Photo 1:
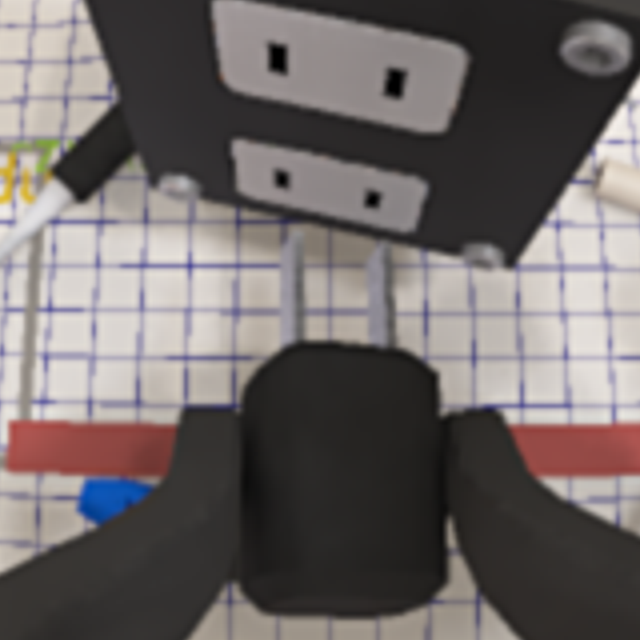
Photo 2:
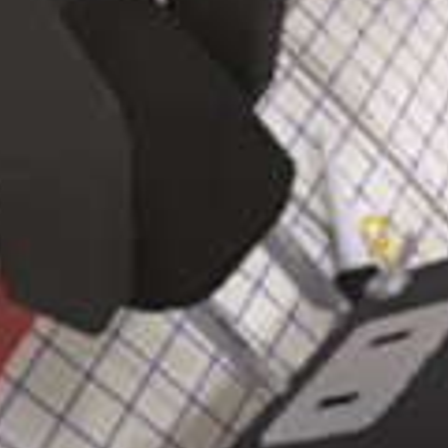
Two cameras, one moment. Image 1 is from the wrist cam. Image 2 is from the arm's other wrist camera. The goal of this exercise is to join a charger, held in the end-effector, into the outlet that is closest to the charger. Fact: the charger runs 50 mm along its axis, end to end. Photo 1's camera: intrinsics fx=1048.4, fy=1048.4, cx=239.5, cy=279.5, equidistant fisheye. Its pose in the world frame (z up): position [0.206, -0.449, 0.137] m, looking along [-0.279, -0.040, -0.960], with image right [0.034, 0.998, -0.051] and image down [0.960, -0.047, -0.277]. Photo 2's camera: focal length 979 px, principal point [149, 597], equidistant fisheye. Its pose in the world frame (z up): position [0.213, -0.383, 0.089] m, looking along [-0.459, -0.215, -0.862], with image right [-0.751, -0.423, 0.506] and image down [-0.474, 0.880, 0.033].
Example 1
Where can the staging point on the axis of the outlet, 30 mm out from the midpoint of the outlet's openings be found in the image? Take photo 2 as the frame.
[218, 164]

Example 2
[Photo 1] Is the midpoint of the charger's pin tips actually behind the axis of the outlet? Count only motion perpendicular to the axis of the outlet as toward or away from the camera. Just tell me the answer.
yes

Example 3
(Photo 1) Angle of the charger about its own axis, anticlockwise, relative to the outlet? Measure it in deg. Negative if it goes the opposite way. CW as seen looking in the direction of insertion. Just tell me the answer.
-16

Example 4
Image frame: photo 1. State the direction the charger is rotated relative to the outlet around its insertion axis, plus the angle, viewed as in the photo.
clockwise, 16°

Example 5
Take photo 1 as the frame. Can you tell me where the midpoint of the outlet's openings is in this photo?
[327, 189]

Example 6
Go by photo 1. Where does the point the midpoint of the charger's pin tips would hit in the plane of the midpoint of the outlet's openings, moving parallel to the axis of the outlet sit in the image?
[345, 204]

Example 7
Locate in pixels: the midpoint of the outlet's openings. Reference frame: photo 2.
[364, 368]

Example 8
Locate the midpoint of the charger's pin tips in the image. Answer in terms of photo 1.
[335, 245]

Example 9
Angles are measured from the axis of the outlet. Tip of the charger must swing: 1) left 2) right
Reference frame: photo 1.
2

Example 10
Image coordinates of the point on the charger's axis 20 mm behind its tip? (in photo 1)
[339, 381]

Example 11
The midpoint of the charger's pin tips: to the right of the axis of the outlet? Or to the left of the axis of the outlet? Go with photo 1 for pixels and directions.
right

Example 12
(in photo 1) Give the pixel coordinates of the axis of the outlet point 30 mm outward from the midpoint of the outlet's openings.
[274, 401]

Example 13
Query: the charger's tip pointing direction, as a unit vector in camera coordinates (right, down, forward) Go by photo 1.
[0.01, -0.90, 0.44]

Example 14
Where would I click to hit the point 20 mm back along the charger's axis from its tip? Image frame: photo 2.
[201, 232]

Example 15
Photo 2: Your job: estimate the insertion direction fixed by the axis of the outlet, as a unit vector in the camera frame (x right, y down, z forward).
[0.60, 0.70, 0.38]

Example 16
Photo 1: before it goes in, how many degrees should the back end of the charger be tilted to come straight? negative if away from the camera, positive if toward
-11°

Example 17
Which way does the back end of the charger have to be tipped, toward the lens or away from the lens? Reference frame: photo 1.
Away from the lens

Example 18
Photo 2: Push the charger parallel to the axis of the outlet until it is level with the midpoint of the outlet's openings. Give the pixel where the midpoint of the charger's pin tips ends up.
[330, 387]

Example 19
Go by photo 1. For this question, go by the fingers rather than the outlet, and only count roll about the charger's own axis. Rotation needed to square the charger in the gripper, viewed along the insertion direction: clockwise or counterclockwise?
Counterclockwise

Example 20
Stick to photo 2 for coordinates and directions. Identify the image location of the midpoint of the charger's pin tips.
[302, 347]

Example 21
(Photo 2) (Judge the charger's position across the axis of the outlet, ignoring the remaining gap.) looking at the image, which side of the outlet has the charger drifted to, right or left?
left

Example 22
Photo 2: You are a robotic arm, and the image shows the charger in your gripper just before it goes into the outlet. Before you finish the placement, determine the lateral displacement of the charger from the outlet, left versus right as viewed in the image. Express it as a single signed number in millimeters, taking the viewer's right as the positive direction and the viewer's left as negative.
-5 mm
